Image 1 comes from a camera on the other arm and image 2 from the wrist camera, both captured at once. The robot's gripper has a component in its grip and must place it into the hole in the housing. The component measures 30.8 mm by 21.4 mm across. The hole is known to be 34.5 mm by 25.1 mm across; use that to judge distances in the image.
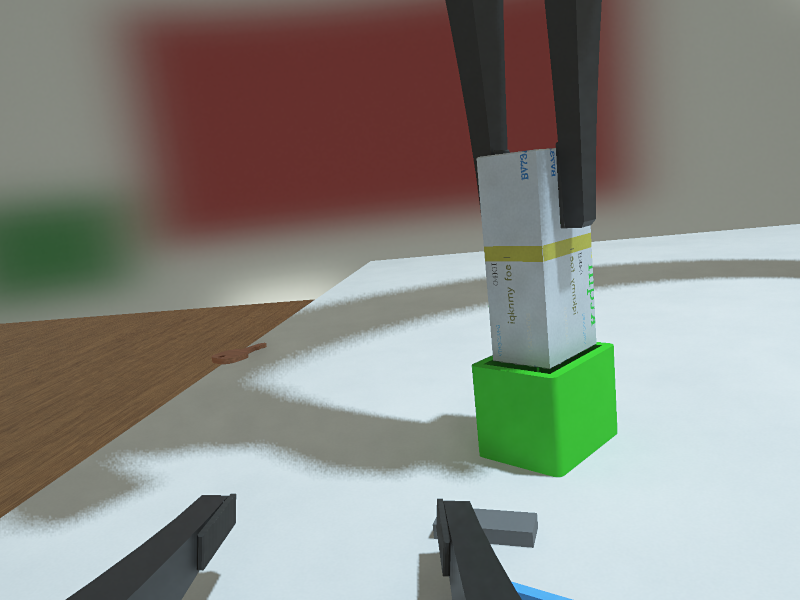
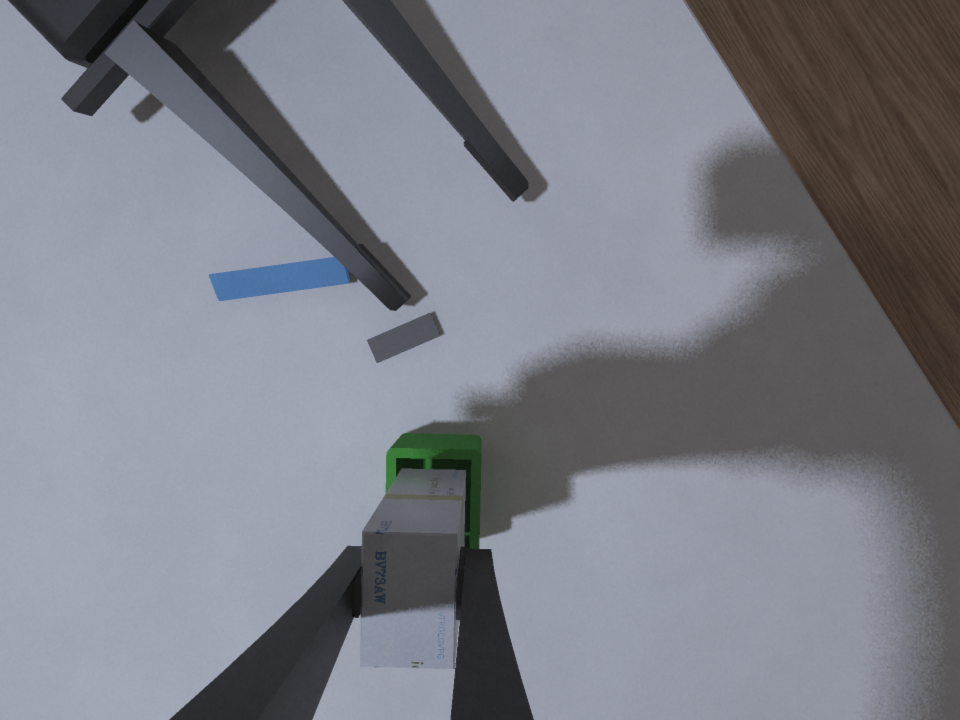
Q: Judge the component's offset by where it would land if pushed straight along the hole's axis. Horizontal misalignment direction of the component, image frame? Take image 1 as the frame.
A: right
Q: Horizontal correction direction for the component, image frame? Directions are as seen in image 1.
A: left
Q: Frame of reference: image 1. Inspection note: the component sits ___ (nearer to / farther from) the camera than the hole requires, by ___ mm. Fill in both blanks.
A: Farther from, 1 mm
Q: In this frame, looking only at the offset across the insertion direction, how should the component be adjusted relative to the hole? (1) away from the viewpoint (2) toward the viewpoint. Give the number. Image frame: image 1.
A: 2
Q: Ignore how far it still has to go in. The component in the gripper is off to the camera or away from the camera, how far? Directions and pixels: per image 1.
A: Away from the camera, 1 mm.
